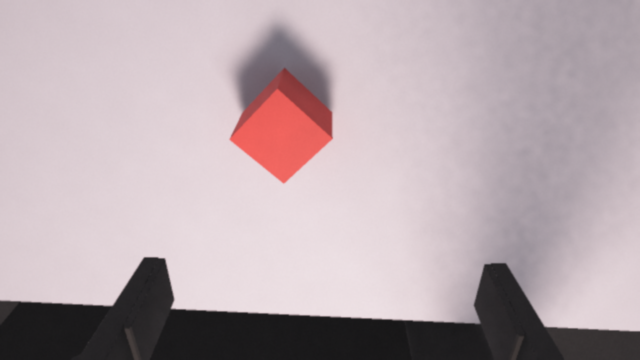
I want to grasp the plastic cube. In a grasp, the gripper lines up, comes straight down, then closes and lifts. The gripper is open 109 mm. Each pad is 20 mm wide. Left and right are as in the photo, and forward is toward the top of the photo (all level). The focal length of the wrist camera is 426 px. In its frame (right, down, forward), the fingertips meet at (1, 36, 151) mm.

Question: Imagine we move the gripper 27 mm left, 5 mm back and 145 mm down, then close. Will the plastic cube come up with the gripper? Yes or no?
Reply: Yes

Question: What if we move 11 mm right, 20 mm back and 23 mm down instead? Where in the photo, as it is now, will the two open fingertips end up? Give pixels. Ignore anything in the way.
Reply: (222, 276) and (480, 281)

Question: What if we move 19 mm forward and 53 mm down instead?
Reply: (201, 162) and (449, 165)
